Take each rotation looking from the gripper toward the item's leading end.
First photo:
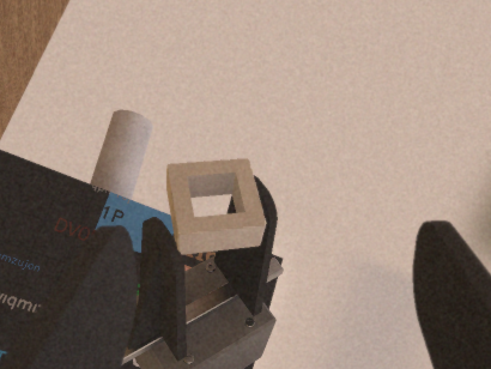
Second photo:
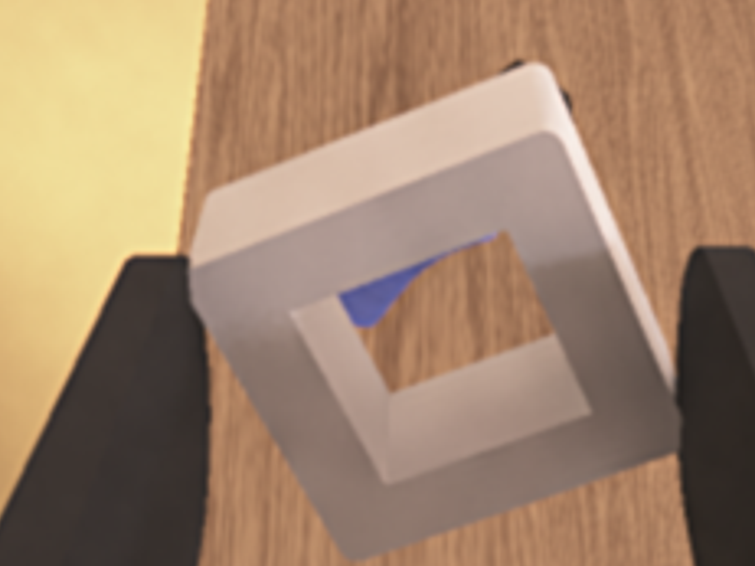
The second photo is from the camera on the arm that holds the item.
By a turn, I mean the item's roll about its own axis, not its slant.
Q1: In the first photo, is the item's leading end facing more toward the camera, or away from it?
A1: toward
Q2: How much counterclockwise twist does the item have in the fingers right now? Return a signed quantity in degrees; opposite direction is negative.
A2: 23
